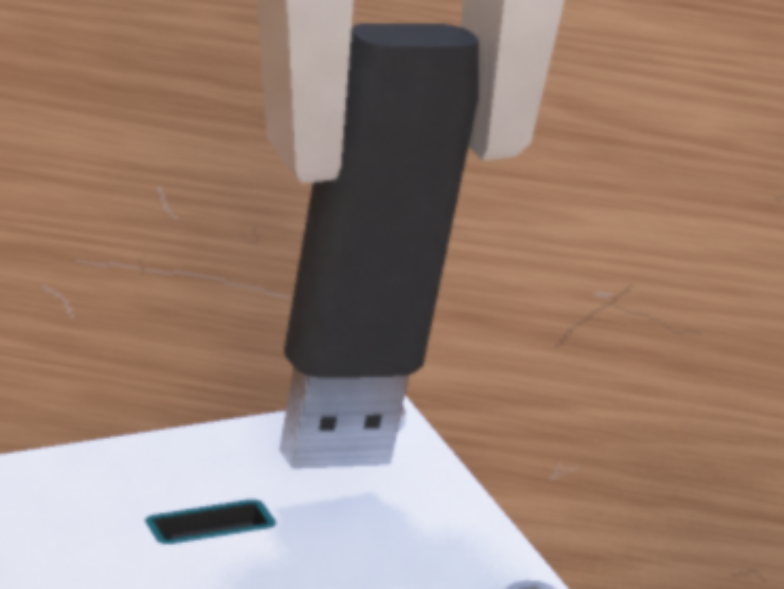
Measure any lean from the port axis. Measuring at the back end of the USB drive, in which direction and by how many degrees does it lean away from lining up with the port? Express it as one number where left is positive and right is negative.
-6°

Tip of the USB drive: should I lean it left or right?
Right.

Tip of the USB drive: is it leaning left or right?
Left.

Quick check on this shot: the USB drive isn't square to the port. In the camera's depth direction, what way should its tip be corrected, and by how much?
Away from the camera, 3°

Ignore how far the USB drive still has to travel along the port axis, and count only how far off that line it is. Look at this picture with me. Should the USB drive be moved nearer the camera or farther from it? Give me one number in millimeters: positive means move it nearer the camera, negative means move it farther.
+5.6 mm

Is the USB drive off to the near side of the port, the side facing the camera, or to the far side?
far

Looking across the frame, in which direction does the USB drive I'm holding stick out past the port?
To the right.

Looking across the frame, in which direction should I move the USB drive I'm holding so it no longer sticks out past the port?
To the left.
